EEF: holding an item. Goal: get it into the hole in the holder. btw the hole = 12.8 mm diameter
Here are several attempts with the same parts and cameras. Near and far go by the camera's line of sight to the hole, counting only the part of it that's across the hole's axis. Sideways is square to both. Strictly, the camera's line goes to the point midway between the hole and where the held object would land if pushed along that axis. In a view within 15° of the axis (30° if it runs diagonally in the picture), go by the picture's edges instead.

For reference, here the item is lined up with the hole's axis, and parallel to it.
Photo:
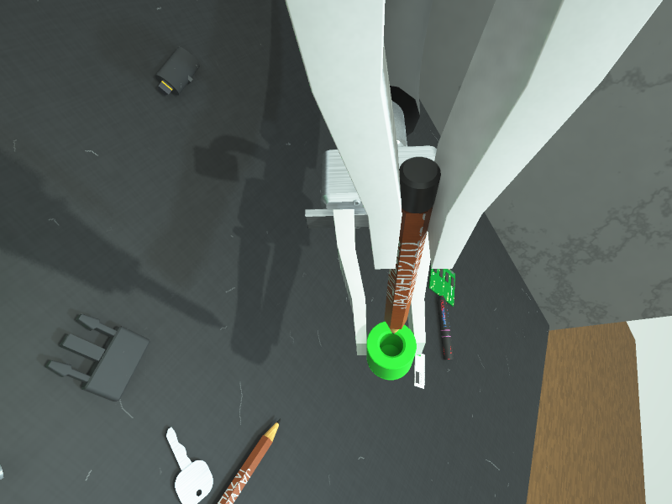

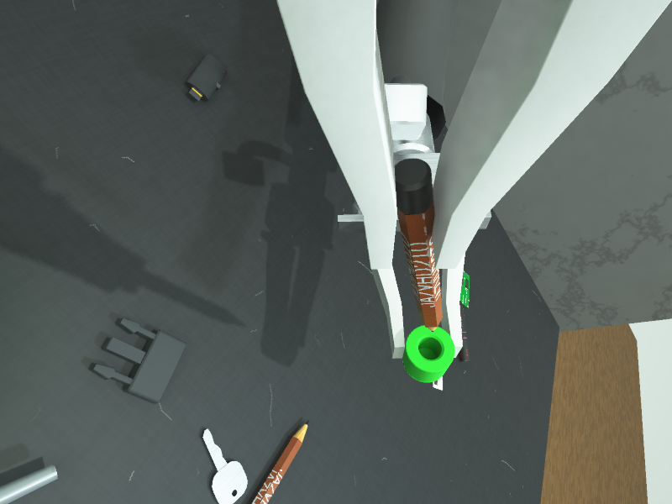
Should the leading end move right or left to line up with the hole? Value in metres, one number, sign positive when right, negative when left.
0.0021

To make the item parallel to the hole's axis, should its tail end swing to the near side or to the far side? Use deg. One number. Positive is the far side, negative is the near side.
5
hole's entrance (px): [430, 347]
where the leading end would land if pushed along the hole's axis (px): [426, 347]
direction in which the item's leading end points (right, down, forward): [0.24, 0.48, 0.84]

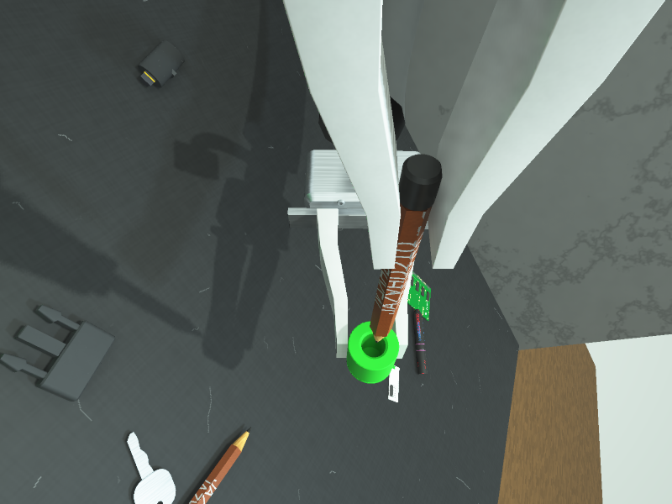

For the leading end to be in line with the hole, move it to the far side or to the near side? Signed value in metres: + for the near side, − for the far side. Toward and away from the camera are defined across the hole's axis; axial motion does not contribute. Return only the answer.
-0.0022

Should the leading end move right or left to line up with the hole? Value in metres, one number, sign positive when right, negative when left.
-0.0012

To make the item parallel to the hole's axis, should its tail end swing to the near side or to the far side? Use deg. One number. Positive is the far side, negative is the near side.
0
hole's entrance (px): [373, 344]
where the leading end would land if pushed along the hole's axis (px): [374, 349]
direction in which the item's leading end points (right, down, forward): [-0.01, 0.53, 0.85]

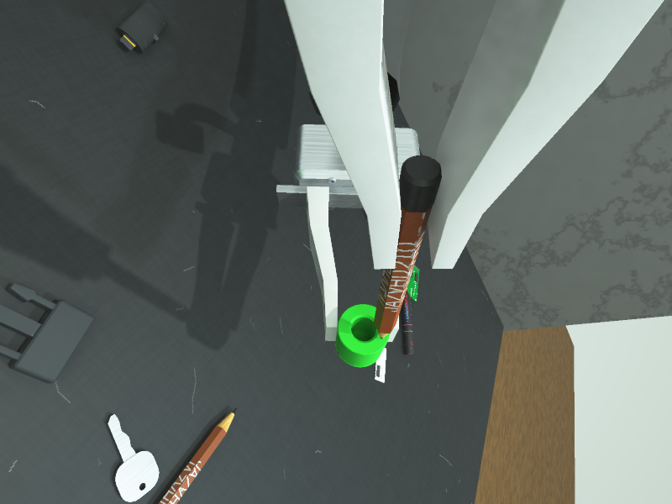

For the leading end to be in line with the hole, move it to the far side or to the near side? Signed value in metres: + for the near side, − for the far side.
-0.0018

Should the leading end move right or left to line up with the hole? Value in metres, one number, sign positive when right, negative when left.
-0.0096

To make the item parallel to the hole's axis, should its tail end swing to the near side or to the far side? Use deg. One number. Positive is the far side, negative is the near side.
0
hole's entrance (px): [364, 328]
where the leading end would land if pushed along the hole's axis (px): [380, 338]
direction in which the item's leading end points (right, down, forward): [0.01, 0.52, 0.86]

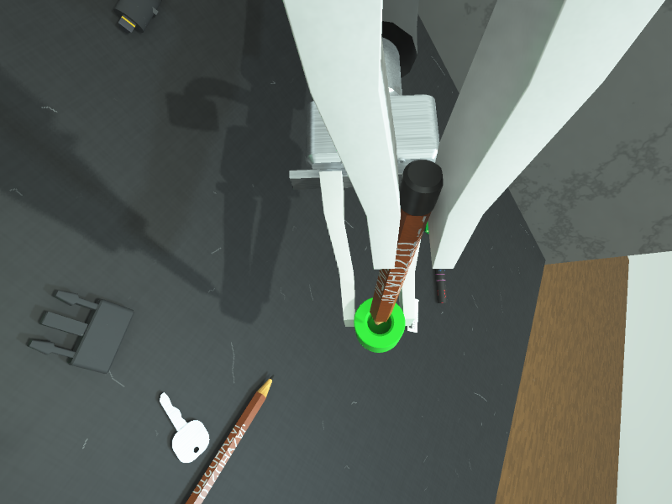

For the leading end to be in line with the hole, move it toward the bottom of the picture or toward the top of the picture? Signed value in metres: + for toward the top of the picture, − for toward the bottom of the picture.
0.0025

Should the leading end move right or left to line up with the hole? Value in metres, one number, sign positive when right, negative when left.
0.0016

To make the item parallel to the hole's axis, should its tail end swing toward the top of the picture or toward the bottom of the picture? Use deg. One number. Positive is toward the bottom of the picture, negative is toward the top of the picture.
8
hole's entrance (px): [379, 321]
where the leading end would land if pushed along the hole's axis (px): [376, 326]
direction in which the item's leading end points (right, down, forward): [-0.01, 0.45, 0.89]

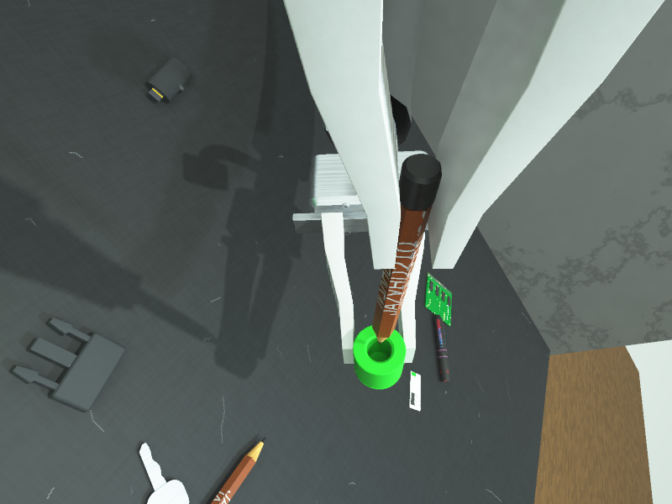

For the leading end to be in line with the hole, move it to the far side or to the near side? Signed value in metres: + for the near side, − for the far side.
0.0008

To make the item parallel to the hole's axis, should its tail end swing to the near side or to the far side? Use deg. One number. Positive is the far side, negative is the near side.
1
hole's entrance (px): [379, 348]
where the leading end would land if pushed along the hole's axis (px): [379, 347]
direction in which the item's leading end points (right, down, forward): [0.00, 0.54, 0.84]

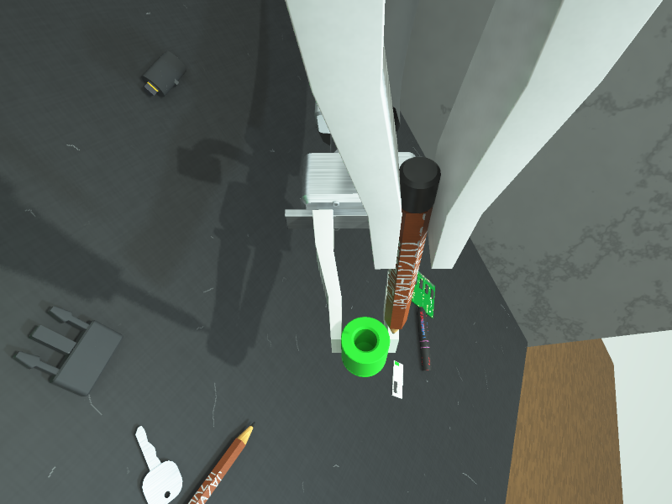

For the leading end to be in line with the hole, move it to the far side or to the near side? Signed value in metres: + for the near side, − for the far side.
-0.0009

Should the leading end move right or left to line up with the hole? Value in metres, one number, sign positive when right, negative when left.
-0.0135

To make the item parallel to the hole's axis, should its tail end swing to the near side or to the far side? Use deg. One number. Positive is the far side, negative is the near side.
3
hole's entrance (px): [365, 339]
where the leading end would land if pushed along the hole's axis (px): [390, 345]
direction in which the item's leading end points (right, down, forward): [0.07, 0.49, 0.87]

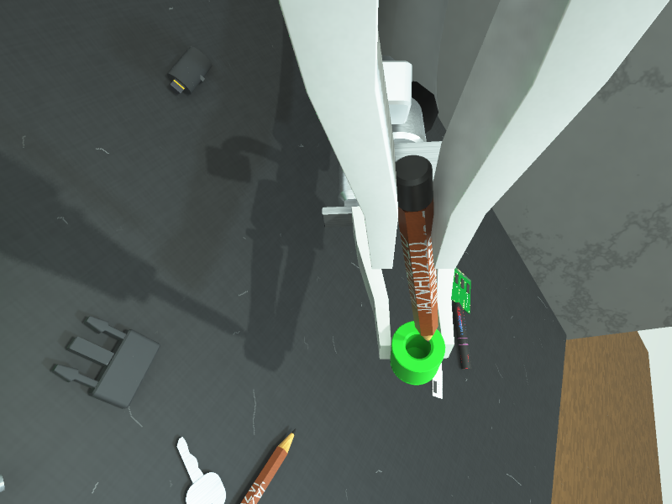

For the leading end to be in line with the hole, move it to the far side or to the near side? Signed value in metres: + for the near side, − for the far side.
0.0017

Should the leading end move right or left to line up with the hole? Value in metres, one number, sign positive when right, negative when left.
-0.0038
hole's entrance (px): [418, 345]
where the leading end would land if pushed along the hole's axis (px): [426, 344]
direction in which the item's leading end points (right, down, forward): [0.22, 0.52, 0.82]
